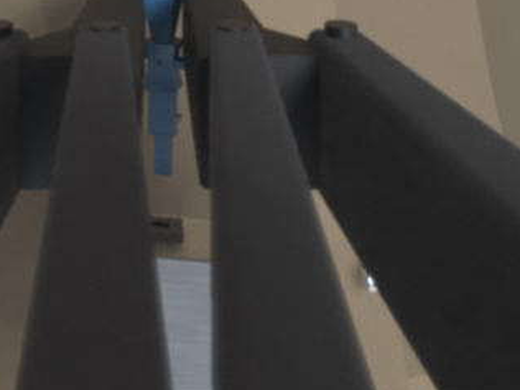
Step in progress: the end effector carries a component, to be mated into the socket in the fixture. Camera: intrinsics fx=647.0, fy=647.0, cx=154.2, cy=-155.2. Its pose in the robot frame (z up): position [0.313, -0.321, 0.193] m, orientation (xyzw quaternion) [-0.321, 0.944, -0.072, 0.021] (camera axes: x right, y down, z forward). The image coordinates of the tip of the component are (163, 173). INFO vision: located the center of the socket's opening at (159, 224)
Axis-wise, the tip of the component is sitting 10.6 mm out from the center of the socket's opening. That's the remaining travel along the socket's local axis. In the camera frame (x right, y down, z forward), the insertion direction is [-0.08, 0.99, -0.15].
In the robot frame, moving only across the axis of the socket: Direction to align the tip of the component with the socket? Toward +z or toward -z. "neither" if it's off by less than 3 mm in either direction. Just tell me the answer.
neither
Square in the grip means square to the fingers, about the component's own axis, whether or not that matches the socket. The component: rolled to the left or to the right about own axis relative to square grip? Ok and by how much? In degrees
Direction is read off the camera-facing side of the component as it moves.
Can't tell exactly from this view: probably between 39° left and 6° right. I'd look again from closer, or from another side.
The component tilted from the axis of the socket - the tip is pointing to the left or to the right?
right
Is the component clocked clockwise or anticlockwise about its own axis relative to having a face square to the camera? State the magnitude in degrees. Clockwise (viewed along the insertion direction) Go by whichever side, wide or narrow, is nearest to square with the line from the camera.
Unclear from this view: probably between 46° clockwise and 2° clockwise. I'd look again from closer, or from another side.
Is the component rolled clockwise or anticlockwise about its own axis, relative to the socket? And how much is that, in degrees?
Unclear from this view: somewhere between 36° clockwise and 9° anticlockwise. A closer look or another angle would help.
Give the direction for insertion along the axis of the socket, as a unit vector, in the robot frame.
[-0.54, 0.84, 0.00]
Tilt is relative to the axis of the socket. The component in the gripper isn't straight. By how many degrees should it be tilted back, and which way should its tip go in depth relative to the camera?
9°, tip toward the camera
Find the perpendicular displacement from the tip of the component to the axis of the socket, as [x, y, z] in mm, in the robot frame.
[0.0, 0.0, -1.0]
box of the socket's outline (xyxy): [149, 221, 169, 227]
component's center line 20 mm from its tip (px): (163, 79)
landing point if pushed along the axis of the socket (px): (159, 226)
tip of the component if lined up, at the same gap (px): (163, 171)
